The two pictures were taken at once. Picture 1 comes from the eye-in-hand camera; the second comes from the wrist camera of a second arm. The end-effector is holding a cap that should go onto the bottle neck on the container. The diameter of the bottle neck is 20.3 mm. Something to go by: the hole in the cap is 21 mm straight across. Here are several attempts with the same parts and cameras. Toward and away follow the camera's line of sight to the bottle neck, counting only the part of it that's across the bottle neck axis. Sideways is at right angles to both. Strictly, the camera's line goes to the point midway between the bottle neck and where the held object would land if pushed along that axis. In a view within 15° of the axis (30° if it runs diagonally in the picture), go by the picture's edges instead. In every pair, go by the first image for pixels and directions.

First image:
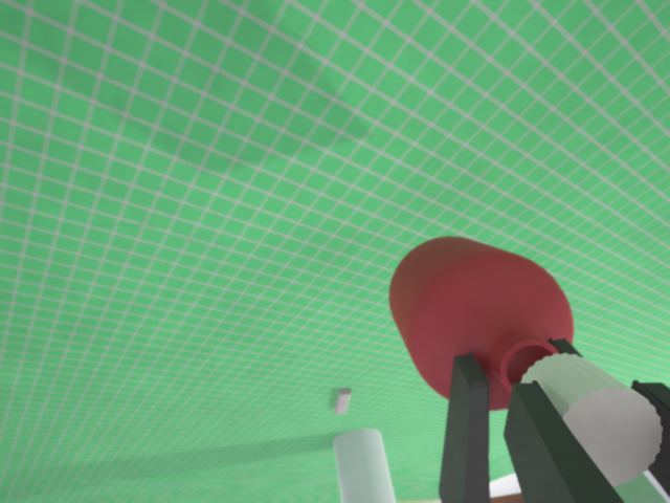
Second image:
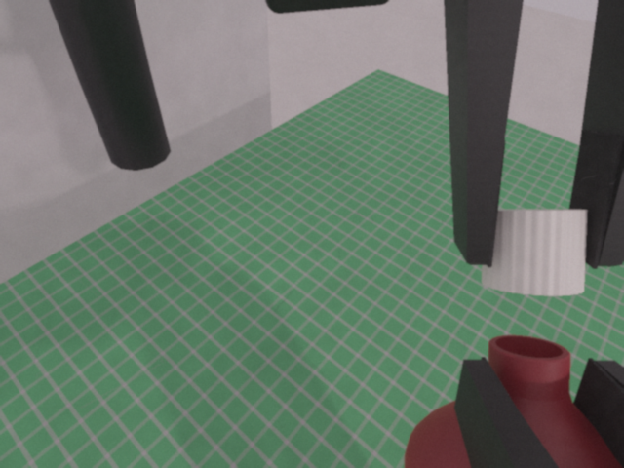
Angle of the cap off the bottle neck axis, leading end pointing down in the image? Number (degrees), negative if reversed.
0.0
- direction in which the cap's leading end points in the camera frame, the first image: [0.00, -0.13, 0.99]
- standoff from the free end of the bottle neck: 17 mm

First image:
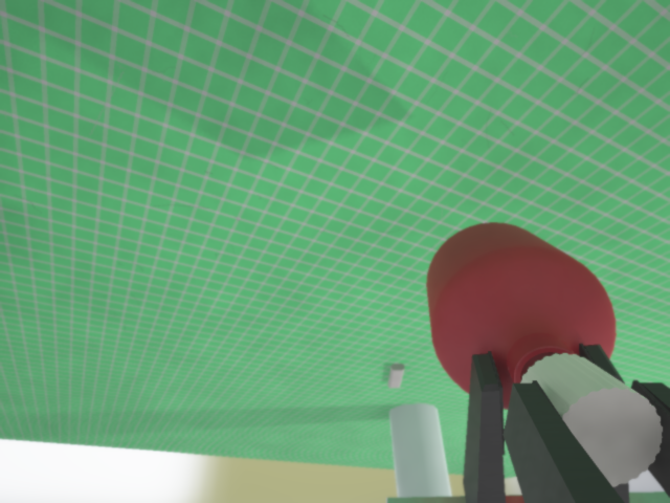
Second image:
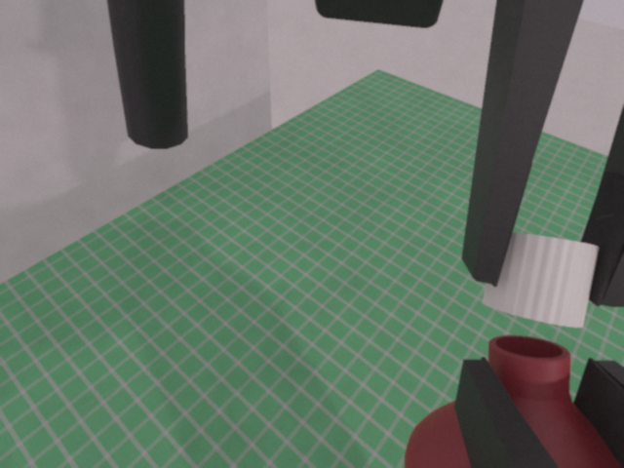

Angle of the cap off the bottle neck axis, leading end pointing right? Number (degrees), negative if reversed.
-10.9
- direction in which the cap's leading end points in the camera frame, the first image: [0.00, -0.13, 0.99]
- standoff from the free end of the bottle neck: 9 mm
